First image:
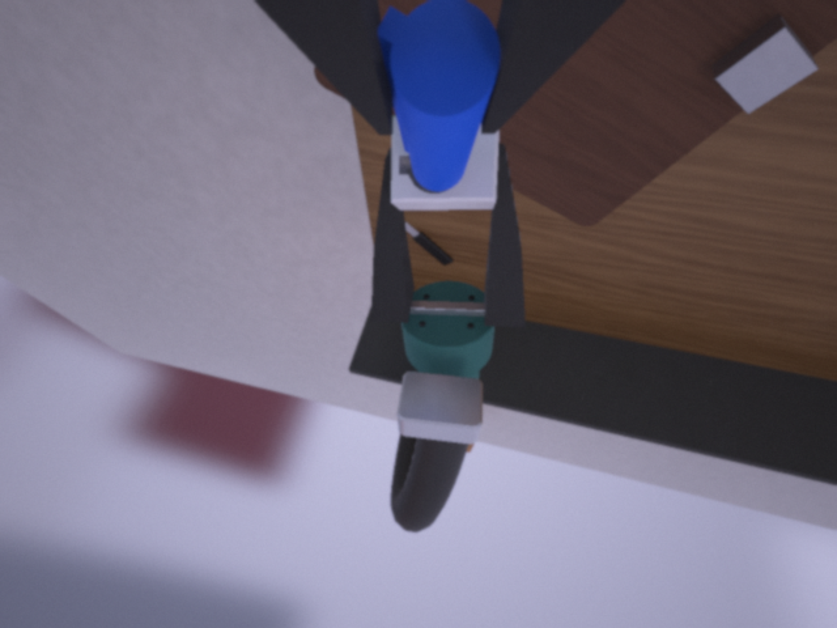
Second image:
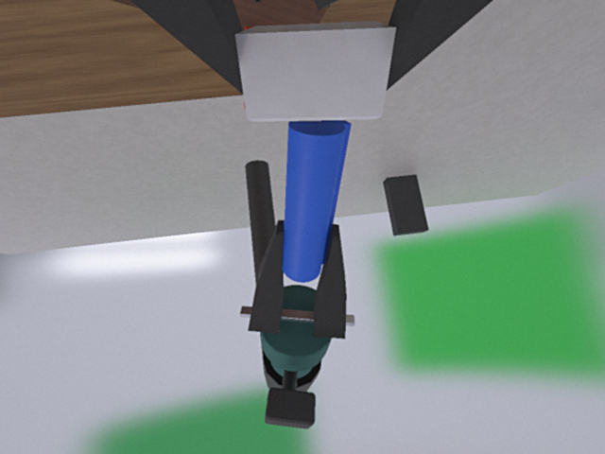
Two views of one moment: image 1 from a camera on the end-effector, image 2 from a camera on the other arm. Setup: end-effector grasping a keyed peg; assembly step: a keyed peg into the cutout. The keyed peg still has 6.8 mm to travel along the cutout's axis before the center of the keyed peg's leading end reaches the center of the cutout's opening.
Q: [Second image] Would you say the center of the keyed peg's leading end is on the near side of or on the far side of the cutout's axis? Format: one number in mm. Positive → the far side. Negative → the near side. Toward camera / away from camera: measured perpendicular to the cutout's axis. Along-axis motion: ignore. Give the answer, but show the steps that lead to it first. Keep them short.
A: The second image: tip at (316,125), cutout at (322,108)
The first image: tip at (438,163), cutout at (435,164)
Let g be the gap along the axis, d the offset away from the second image's camera, and s the offset to the right in the second image
s ≈ -2.4 mm
In the second image it looks 6.9 mm out along the axis: 0.96 g - 0.27 d = 6.9
In the first image it looks -0.3 mm out along the axis: 0.26 g + 0.91 d + 0.32 s = -0.3
Solving: g = 6.8 mm, d = -1.4 mm
Answer: -1.4
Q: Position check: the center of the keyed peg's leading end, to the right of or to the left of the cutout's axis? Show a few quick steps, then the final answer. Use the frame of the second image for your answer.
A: Tip at (316,125), cutout at (322,108)
Gap along the axis ≈ 6.8 mm
Pushed straight in, it lands at (316,109)
Its miss has a component of 5.5 px left
Scale that way ≈ 2.28 px/mm
Offset = 5.5 / 2.28 = 2.4 mm
Answer: Left
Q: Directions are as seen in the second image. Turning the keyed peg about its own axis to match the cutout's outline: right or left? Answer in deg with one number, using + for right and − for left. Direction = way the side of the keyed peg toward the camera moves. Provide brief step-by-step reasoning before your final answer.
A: Across its tip, its midline runs from (287,129) to (343,121)
Matched to the cutout, that would run from (283,122) to (349,127)
So it's rolled about 31° right
Answer: -31
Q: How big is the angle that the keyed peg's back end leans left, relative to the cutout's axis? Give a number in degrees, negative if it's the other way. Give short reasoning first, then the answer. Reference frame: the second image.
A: Tip at (316,125)
50 mm back along its center line: (307,214)
If it were straight, that would be at (315,214)
The difference has a component of 8.1 px left
At about 1.76 px/mm, that's 8.1 / 1.76 = 4.6 mm
Its back end leans asin(4.6 / 50) = 5° that way, so its tip points right
Answer: 5
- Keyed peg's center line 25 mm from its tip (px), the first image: (439,147)
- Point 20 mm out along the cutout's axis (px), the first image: (431,152)
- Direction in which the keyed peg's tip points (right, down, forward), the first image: [0.07, -0.14, 0.99]
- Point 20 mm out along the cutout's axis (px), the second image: (321,151)
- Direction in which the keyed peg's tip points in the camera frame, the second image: [0.05, -0.77, -0.64]
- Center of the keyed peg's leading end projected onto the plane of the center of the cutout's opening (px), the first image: (439,167)
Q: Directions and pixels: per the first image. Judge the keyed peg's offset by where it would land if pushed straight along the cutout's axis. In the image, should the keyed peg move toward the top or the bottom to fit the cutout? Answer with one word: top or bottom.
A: top
